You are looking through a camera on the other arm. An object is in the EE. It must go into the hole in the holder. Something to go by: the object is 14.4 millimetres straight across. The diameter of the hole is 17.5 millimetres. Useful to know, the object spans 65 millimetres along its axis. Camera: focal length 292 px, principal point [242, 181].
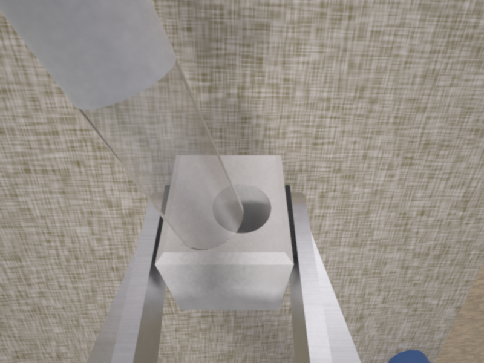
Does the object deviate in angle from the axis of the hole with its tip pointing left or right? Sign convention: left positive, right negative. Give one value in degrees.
-16
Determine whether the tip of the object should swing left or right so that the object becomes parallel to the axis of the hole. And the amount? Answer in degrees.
Left, 16°
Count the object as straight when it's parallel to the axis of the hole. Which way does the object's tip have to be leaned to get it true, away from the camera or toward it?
Away
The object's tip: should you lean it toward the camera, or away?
away
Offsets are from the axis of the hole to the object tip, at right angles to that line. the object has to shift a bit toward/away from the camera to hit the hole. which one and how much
away, 17 mm
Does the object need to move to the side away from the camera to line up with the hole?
Yes
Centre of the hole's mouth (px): [241, 207]
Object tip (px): [211, 221]
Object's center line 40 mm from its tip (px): [87, 14]
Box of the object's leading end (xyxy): [182, 197, 241, 249]
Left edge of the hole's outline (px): [212, 209]
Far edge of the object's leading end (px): [212, 198]
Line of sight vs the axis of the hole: 34°
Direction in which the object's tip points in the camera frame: [0.28, 0.68, 0.68]
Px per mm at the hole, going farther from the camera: 2.8
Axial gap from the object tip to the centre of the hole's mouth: 20 mm
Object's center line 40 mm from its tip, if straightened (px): [178, 12]
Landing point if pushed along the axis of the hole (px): [217, 262]
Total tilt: 17°
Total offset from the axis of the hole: 18 mm
